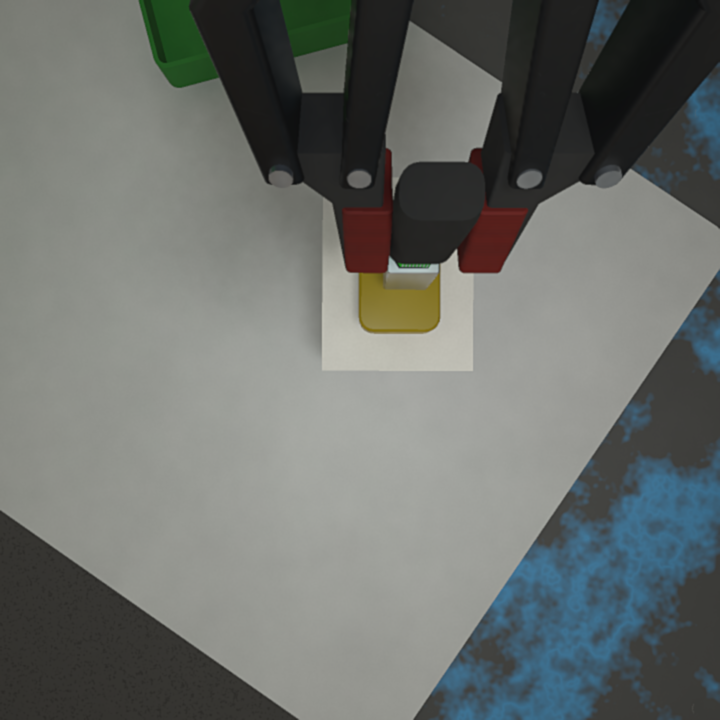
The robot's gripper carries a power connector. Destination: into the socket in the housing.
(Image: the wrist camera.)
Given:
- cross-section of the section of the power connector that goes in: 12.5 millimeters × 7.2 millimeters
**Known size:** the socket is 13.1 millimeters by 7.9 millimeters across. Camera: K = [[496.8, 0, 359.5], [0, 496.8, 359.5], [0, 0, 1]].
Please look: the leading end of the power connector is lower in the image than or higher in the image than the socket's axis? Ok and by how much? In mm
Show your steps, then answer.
Tip at (414, 255), socket at (413, 256)
Gap along the axis ≈ 1.1 mm
Pushed straight in, it lands at (414, 256)
Its miss has a component of 0.5 px toward the bottom of the picture
Scale that way ≈ 3.22 px/mm
Offset = 0.5 / 3.22 = 0.2 mm
Final answer: 0.2 mm lower
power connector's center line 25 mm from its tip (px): (423, 233)
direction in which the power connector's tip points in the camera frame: [0.01, 0.02, 1.00]
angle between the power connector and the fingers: 23°
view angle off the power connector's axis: 14°
